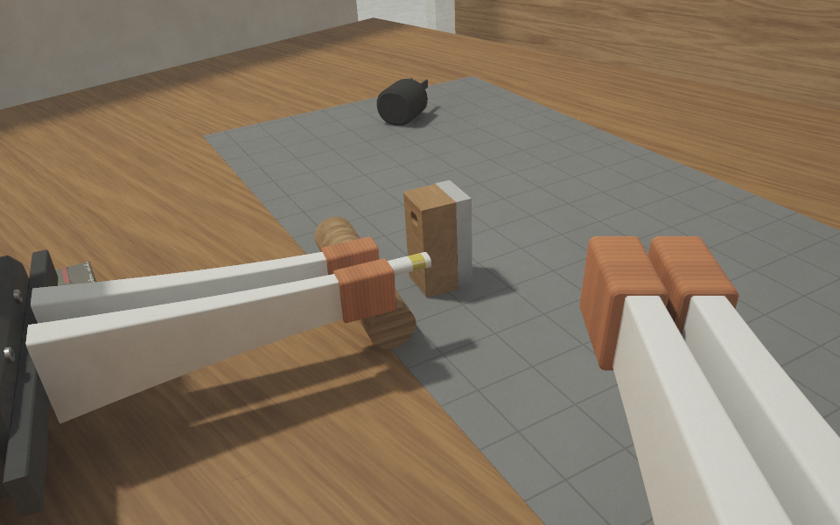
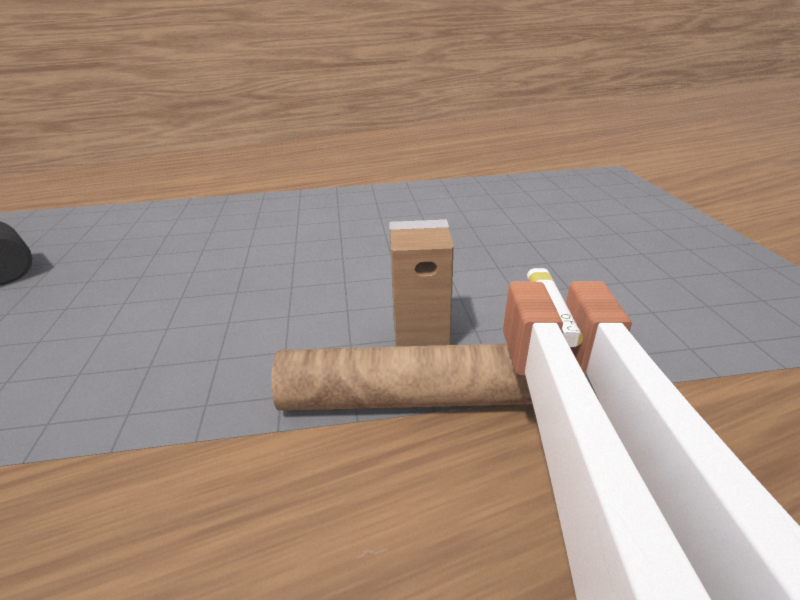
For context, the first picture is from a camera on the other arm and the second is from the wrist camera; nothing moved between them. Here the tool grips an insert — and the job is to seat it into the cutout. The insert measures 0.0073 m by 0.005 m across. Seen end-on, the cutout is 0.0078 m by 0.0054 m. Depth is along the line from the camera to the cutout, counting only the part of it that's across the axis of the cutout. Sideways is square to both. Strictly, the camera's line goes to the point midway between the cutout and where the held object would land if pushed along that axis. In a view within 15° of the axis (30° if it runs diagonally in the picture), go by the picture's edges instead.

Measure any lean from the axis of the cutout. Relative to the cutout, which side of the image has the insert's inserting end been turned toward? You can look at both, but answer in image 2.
Right
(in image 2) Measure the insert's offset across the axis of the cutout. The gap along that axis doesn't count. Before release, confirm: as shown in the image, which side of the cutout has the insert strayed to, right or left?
Right
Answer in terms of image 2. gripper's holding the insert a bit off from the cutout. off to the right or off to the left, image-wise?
to the right
